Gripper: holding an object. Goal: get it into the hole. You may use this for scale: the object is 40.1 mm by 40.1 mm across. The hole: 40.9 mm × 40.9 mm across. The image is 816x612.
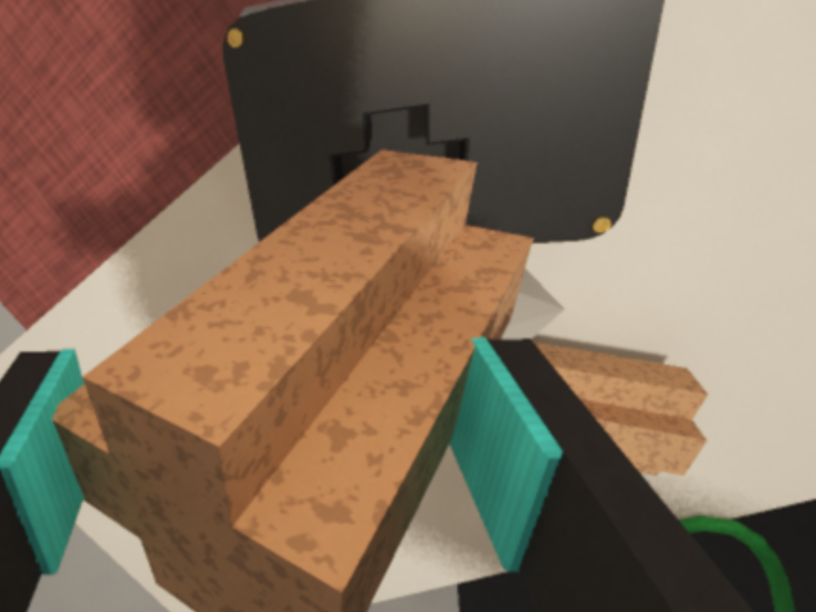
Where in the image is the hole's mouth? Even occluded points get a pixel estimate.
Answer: (397, 177)
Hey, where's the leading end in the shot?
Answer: (414, 255)
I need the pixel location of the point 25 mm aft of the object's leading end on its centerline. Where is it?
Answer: (359, 320)
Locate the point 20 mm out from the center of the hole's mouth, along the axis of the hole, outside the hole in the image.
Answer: (396, 198)
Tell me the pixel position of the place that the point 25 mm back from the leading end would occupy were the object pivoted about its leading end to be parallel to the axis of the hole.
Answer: (414, 323)
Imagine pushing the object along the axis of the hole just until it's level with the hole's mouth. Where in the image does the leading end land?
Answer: (413, 150)
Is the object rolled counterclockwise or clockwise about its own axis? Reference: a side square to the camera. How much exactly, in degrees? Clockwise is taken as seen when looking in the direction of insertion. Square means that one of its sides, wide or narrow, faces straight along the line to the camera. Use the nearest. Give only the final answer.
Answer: 28° counterclockwise
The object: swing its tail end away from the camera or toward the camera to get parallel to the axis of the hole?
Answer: toward
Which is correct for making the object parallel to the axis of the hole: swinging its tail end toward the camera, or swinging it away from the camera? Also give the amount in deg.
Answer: 2° toward
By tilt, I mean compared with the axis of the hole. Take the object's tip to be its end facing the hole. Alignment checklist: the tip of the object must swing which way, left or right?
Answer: left
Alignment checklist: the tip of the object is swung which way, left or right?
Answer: right
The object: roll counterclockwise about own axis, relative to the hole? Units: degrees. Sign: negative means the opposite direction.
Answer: -8
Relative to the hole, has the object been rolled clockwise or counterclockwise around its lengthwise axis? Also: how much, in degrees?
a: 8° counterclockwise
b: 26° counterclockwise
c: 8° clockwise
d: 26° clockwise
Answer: c
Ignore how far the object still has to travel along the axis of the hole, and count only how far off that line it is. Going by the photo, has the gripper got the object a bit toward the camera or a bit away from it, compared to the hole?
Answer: A bit toward the camera, 8.4 mm.
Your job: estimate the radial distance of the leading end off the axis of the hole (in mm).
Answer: 9.5
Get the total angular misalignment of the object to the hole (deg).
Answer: 21
